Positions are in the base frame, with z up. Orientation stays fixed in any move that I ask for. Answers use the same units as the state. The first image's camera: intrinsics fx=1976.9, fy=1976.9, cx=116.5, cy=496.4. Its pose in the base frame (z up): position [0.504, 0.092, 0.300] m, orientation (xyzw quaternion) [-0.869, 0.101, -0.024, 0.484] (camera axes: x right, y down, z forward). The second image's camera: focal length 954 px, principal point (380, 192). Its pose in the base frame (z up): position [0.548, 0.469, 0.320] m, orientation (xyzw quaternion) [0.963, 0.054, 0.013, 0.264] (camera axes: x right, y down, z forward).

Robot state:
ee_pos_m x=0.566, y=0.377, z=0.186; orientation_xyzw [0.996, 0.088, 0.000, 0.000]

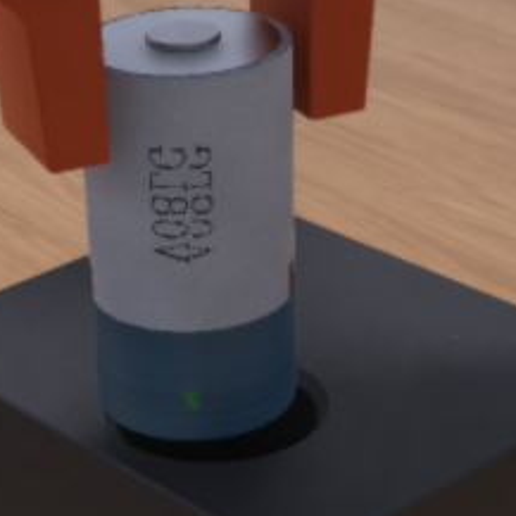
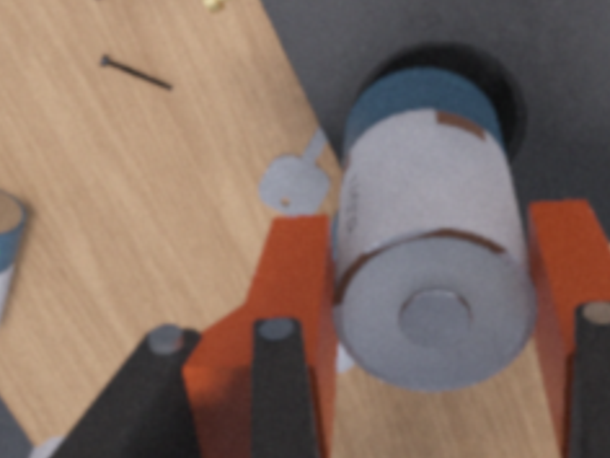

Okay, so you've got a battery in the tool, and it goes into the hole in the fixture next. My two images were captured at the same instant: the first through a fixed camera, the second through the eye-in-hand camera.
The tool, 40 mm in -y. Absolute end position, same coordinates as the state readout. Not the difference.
x=0.566, y=0.337, z=0.186
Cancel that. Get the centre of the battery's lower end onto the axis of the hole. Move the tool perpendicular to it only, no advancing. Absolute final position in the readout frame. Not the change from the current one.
x=0.570, y=0.379, z=0.186
